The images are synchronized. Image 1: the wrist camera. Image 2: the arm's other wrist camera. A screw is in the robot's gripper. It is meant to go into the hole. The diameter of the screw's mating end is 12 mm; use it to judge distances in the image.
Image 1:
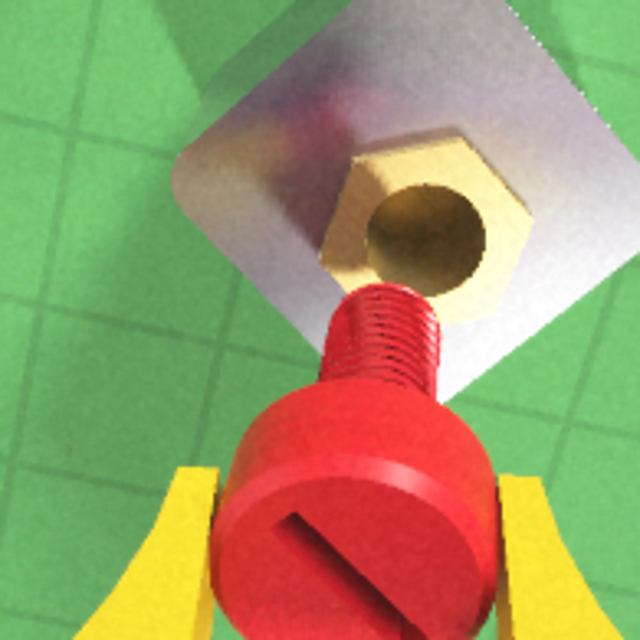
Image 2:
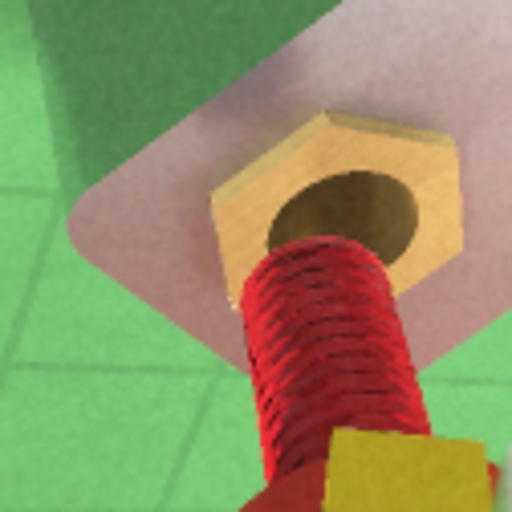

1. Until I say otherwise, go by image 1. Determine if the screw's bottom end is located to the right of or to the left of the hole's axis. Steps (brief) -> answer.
Tip at (385, 329), hole at (425, 241)
Gap along the axis ≈ 11.4 mm
Pushed straight in, it lands at (381, 289)
Its miss has a component of 50.4 px left
Scale that way ≈ 8.92 px/mm
Offset = 50.4 / 8.92 = 5.7 mm
Answer: Left
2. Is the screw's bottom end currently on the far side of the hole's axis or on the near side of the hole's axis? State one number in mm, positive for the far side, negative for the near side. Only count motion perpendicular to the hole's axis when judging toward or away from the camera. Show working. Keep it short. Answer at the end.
Image 1: tip at (385, 329), hole at (425, 241)
Image 2: tip at (315, 293), hole at (344, 231)
Let g be the gap along the axis, d the offset away from image 1's camera, and s the offset to the right in image 1
s ≈ -5.6 mm
In image 1 it looks 8.3 mm out along the axis: 0.34 g + 0.94 d + 0.05 s = 8.3
In image 2 it looks 3.7 mm out along the axis: 0.72 g - 0.14 d + 0.68 s = 3.7
Solving: g = 11.4 mm, d = 5.0 mm
Answer: +5.0
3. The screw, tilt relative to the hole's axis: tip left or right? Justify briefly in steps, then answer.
Tip at (385, 329)
30 mm back along its center line: (360, 504)
If it were straight, that would be at (399, 470)
The difference has a component of 43.5 px left
At about 11.94 px/mm, that's 43.5 / 11.94 = 3.6 mm
Its rear end leans asin(3.6 / 30) = 7° that way, so its tip points right
Answer: Right
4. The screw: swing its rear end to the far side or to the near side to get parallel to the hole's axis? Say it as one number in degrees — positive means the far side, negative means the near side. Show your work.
Tip at (385, 329)
30 mm back along its center line: (360, 504)
If it were straight, that would be at (399, 470)
The difference has a component of 30.2 px to the far side
At about 10.49 px/mm, that's 30.2 / 10.49 = 2.9 mm
Its rear end leans asin(2.9 / 30) = 6° that way, so its tip points to the near side
Answer: -6
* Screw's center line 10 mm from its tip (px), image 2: (333, 381)
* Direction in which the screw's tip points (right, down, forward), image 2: [-0.20, -0.48, 0.85]
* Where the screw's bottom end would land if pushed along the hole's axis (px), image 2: (283, 195)
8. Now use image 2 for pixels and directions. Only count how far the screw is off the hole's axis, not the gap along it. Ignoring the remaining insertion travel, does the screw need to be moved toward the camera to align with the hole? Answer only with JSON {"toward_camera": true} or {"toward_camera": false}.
{"toward_camera": false}
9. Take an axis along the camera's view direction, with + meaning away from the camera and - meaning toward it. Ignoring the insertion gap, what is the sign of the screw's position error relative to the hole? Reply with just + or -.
-
